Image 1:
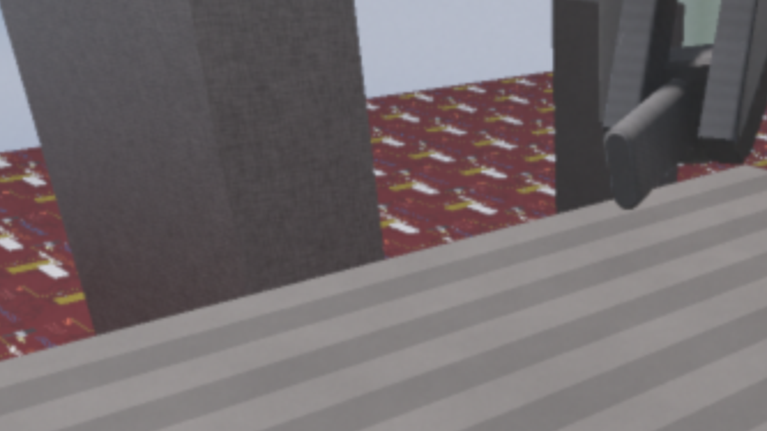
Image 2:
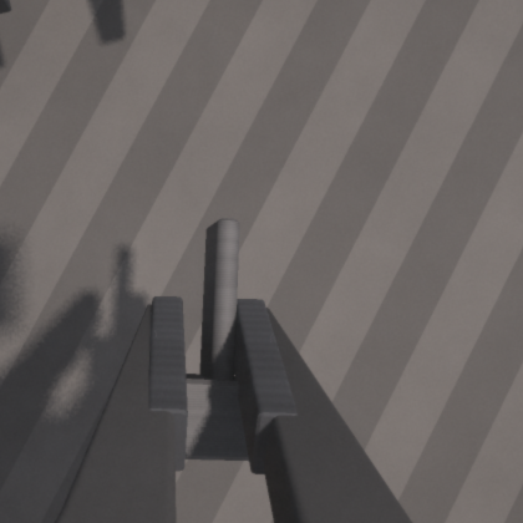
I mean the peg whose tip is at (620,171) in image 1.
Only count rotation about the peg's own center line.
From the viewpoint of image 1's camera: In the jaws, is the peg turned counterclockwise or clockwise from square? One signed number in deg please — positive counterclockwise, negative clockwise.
10
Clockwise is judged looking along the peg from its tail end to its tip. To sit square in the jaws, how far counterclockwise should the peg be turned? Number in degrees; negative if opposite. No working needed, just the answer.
10
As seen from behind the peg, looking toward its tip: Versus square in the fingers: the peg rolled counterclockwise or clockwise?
clockwise
